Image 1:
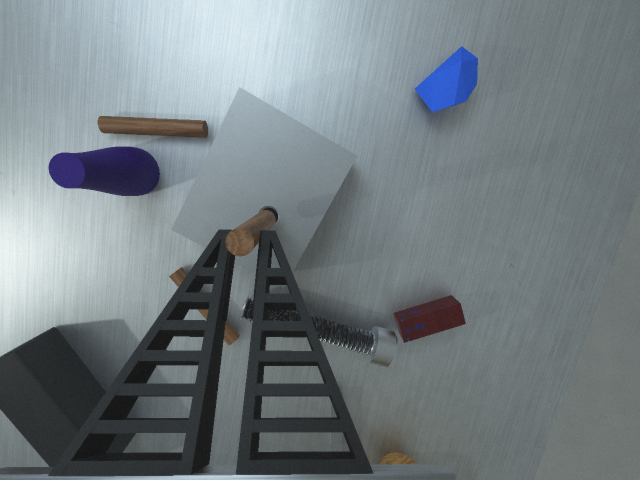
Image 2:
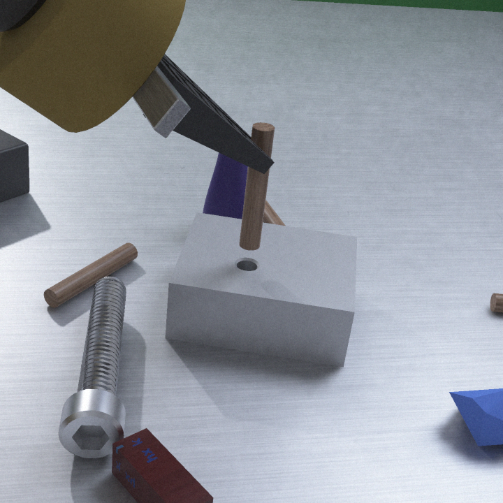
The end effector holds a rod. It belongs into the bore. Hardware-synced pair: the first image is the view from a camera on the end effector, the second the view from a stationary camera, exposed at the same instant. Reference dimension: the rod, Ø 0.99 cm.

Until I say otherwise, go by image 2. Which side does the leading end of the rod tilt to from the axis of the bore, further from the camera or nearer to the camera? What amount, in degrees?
0°
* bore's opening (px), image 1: (268,216)
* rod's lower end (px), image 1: (266,219)
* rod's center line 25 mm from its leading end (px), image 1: (257,226)
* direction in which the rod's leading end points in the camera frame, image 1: [-0.03, -0.20, 0.98]
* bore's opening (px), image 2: (247,264)
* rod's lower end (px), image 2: (249,245)
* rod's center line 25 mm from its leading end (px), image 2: (255,198)
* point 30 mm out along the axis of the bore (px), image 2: (253,209)
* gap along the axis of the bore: 10.7 mm
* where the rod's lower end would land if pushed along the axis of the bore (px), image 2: (247,264)
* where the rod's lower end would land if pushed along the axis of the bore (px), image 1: (268,216)
